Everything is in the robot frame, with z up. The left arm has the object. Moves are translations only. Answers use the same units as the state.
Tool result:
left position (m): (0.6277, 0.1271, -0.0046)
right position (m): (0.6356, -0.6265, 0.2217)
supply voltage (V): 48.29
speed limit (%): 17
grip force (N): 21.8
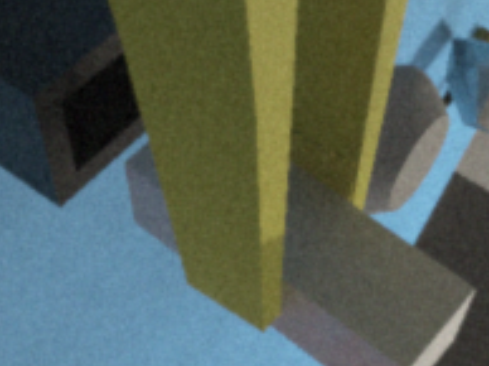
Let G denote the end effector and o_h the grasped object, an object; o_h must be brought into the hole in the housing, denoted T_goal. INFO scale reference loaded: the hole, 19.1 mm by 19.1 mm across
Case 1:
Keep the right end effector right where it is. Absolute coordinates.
(0.6356, -0.6265, 0.2217)
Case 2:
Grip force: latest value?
21.8 N
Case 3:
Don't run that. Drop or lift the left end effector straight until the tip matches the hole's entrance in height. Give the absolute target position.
(0.6277, 0.1271, -0.0178)
